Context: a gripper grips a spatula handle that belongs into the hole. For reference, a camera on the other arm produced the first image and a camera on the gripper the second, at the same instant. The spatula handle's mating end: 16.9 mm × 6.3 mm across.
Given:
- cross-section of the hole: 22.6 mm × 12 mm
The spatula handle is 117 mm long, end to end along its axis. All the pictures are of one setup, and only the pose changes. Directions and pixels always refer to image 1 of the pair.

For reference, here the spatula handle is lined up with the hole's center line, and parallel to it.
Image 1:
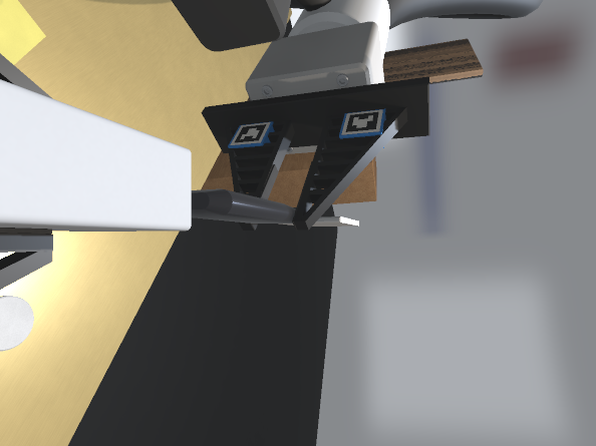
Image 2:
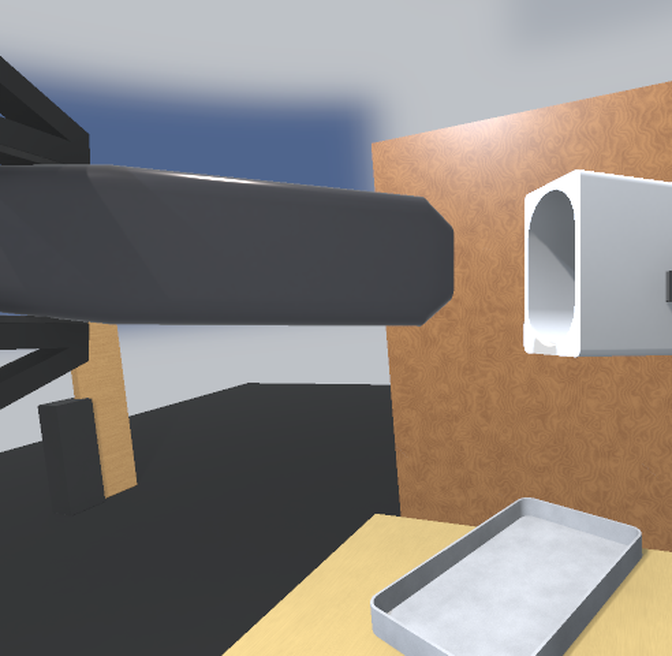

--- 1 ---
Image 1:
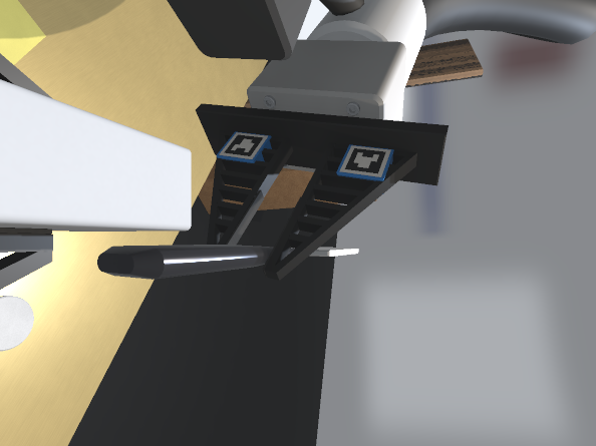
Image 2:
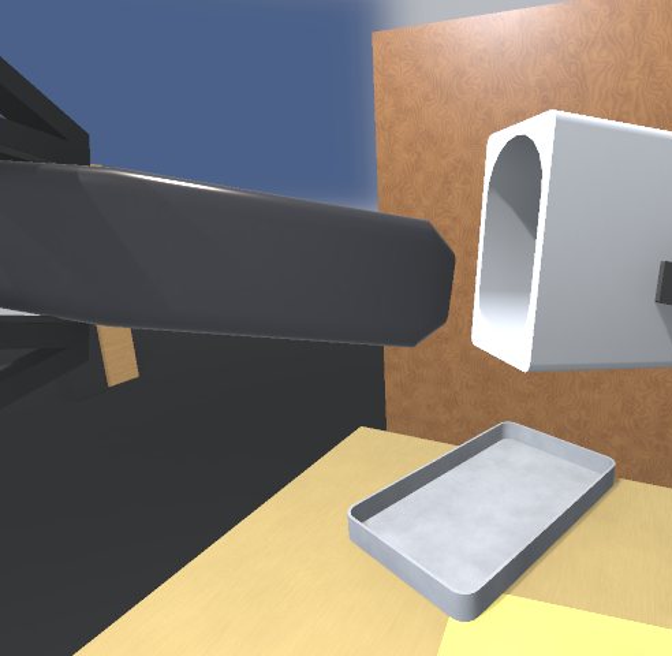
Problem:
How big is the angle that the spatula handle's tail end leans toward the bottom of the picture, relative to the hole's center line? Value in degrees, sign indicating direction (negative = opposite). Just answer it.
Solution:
0
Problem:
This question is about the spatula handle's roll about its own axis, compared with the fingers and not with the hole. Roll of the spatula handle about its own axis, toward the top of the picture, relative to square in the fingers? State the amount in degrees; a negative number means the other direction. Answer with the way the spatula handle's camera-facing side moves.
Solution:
9
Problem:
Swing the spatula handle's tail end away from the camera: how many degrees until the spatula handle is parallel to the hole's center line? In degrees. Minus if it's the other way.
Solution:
4
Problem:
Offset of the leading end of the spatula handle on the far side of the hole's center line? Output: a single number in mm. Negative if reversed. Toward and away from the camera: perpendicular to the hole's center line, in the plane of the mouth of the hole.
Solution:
5.7
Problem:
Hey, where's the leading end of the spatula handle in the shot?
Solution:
(115, 263)
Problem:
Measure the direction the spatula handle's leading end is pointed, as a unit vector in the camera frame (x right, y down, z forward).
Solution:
[-0.38, 0.00, -0.93]

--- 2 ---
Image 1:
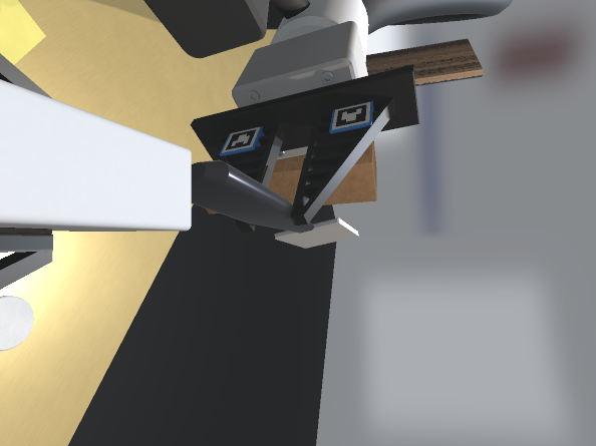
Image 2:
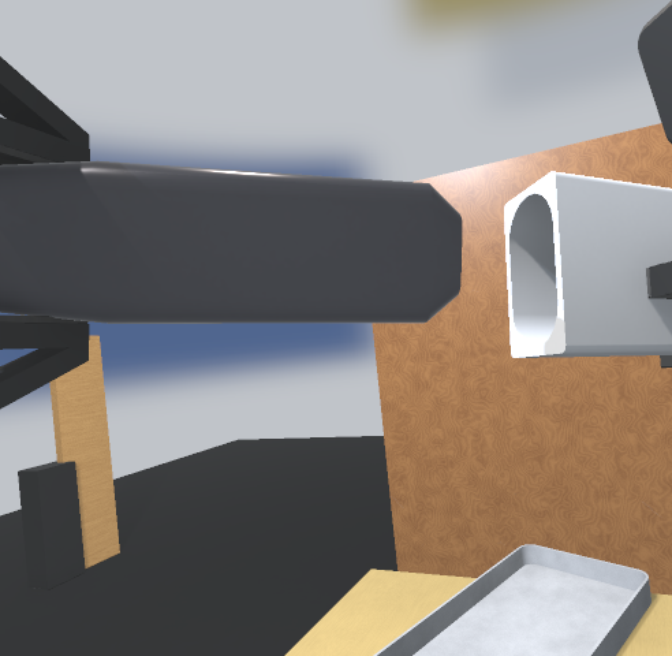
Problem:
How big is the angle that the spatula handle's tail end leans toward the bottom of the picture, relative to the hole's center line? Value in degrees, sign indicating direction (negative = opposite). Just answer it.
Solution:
7
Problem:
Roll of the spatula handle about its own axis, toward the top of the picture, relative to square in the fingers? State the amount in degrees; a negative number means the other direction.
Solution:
7
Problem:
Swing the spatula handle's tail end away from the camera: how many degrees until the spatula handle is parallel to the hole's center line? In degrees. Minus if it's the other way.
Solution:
2
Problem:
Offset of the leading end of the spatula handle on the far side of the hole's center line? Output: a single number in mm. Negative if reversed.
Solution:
1.3
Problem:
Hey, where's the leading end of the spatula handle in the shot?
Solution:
(186, 174)
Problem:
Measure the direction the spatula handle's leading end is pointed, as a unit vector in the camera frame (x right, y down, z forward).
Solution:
[-0.31, -0.13, -0.94]

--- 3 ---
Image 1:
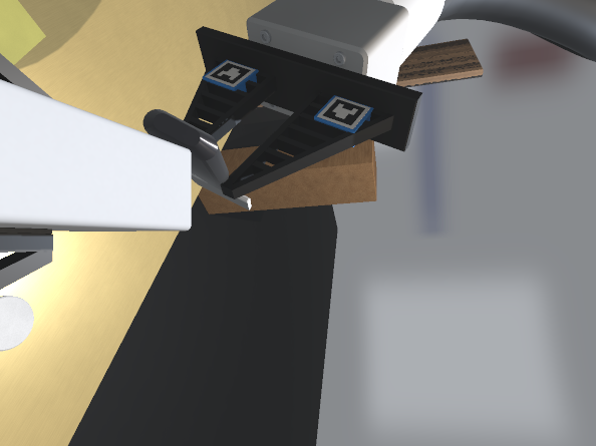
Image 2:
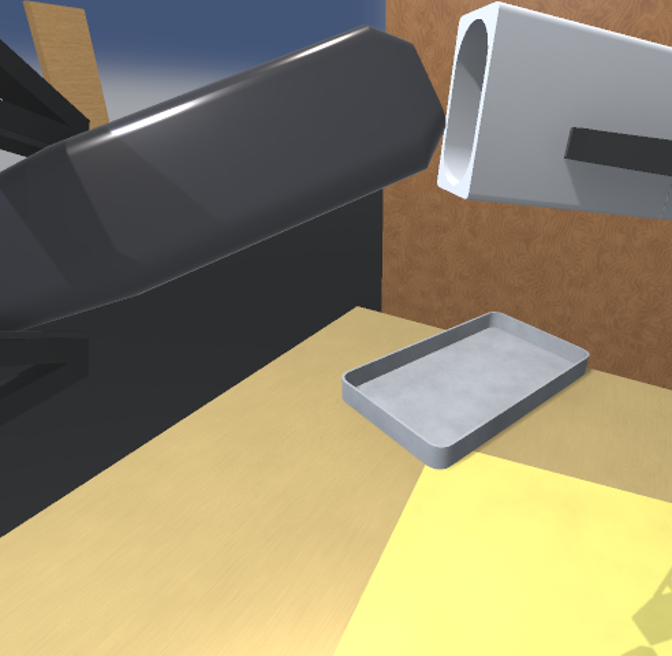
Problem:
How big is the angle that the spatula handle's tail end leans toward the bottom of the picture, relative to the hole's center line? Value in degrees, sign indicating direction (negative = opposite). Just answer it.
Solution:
8
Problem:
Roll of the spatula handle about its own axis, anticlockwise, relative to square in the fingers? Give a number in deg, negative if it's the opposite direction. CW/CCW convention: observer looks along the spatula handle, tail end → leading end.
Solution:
0
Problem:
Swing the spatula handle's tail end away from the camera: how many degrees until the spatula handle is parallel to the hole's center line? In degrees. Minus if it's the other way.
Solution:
-27
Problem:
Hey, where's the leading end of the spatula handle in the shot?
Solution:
(177, 129)
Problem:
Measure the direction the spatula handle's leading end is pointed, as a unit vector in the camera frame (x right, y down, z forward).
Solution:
[0.18, 0.00, -0.98]

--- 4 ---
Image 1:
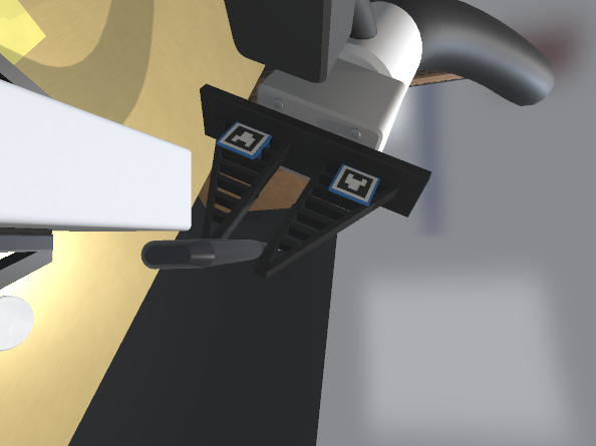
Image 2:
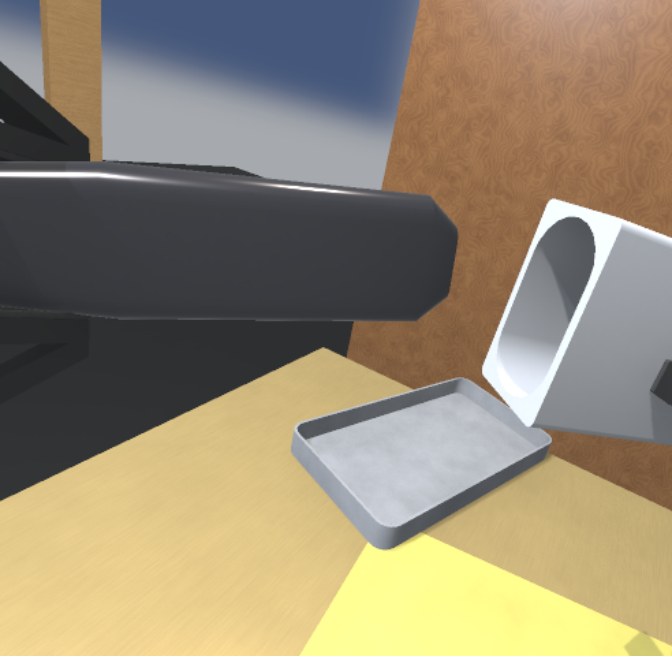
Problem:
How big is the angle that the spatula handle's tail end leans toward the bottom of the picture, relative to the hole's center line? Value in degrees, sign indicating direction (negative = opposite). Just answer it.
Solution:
1
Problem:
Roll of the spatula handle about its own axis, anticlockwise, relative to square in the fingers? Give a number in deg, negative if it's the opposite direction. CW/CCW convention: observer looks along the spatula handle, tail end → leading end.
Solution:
-25
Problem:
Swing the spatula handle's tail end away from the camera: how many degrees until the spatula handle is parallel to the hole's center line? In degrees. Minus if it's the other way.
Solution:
-12
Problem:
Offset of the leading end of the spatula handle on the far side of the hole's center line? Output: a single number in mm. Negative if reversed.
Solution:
-1.1
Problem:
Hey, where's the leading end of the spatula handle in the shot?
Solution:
(167, 254)
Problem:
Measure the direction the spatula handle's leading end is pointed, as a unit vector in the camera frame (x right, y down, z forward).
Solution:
[-0.11, 0.00, -0.99]

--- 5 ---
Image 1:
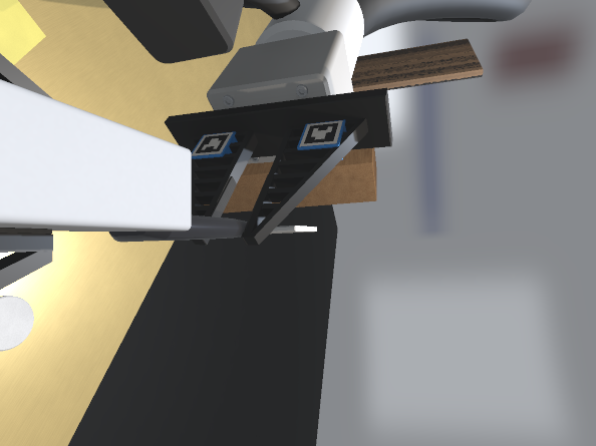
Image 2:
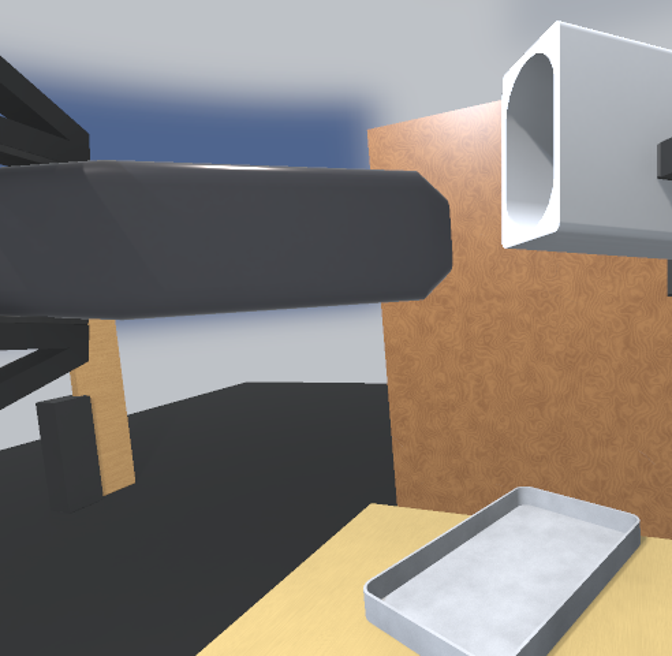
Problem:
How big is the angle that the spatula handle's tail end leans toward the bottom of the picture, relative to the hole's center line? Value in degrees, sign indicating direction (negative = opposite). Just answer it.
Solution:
-1
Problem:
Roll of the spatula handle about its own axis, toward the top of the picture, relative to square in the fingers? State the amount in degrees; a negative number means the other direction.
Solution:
2
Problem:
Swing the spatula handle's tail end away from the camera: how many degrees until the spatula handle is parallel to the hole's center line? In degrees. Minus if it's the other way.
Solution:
-5
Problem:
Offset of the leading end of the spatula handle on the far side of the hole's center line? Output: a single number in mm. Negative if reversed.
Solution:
10.7
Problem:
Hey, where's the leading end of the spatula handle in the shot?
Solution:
(127, 227)
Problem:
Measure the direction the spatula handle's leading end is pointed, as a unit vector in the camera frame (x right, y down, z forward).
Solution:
[-0.22, 0.02, -0.98]
